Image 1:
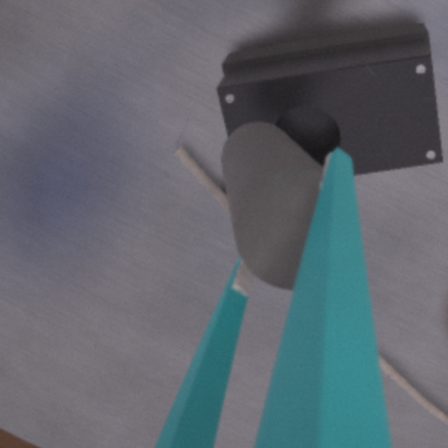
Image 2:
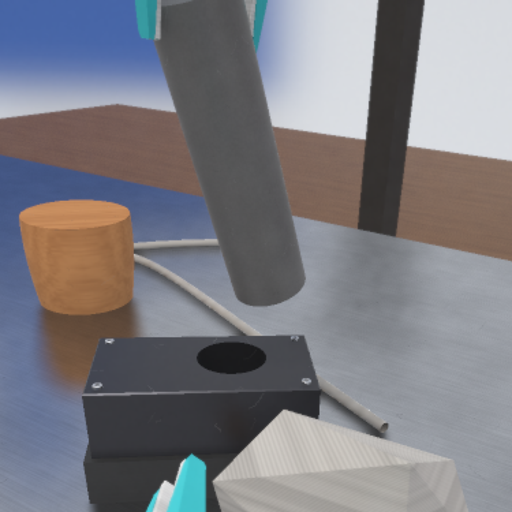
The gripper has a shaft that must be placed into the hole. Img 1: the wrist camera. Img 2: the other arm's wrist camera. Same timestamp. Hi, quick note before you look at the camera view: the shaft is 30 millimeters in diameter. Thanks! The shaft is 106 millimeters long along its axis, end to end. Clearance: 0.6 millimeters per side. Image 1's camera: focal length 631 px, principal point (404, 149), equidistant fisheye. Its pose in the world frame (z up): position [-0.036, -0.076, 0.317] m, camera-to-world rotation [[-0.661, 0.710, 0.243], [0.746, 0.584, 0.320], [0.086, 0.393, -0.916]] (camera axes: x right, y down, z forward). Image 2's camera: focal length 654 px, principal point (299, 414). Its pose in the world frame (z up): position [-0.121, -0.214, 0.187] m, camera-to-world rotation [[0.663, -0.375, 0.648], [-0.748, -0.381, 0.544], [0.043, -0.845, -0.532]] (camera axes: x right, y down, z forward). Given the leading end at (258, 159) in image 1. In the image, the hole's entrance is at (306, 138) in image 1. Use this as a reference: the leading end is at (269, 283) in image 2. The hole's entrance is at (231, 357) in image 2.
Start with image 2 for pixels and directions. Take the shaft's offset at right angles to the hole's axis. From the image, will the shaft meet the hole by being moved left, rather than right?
Yes
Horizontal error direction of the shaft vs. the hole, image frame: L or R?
R
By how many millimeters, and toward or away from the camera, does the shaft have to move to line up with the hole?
8.1 mm away from the camera.
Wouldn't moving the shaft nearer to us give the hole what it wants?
No
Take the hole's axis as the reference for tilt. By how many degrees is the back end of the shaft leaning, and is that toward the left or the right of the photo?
14°, toward the left.
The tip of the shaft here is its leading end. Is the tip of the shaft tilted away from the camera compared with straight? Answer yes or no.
yes
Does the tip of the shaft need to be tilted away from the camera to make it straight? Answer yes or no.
no
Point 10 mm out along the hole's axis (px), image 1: (305, 146)
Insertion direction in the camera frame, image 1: [-0.09, -0.39, 0.92]
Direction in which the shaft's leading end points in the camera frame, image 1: [-0.31, -0.14, 0.94]
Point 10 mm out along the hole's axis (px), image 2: (231, 337)
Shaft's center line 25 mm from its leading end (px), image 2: (255, 230)
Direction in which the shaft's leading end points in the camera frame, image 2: [0.19, 0.68, 0.71]
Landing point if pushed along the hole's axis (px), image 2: (268, 365)
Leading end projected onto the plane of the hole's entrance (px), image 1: (269, 125)
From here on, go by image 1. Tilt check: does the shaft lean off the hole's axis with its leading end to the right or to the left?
Left
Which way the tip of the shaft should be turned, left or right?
It should be turned to the right.
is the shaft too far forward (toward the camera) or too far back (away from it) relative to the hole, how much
too far forward, 2.1 mm
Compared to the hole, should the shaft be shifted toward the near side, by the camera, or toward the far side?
Toward the far side, 2.1 mm.
